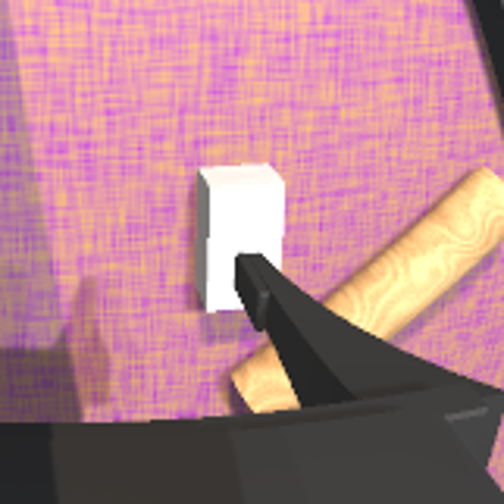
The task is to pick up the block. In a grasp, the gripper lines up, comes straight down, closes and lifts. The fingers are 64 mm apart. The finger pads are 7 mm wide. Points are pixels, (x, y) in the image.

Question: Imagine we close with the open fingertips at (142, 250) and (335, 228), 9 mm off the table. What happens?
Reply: It's held firmly, and lifts cleanly.
